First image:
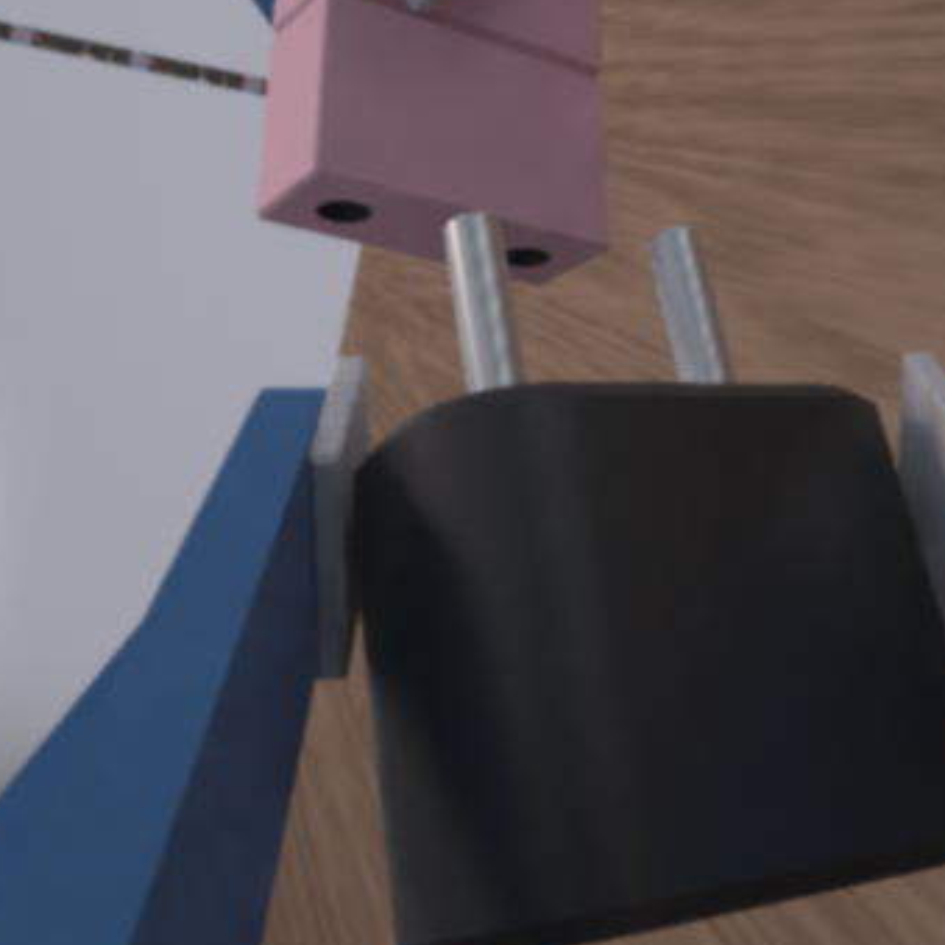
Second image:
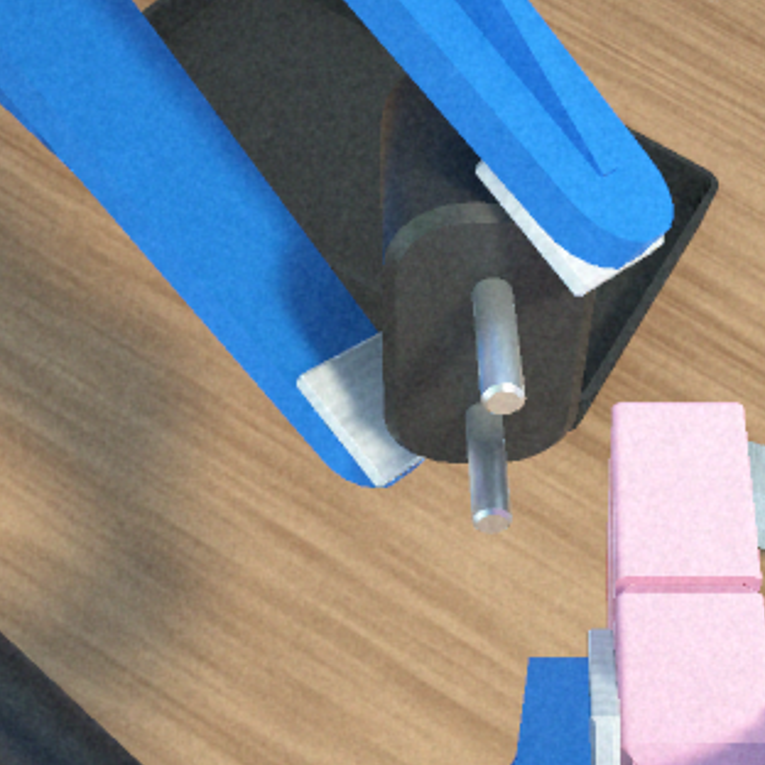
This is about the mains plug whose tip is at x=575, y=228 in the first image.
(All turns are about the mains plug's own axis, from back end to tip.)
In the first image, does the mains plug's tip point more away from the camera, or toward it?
Away

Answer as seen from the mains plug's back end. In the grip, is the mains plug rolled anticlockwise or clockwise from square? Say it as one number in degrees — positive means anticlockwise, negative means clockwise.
-28

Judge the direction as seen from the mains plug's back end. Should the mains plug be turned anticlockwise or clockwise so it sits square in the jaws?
Anticlockwise

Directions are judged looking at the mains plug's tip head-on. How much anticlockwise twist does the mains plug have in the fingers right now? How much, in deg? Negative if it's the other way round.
28
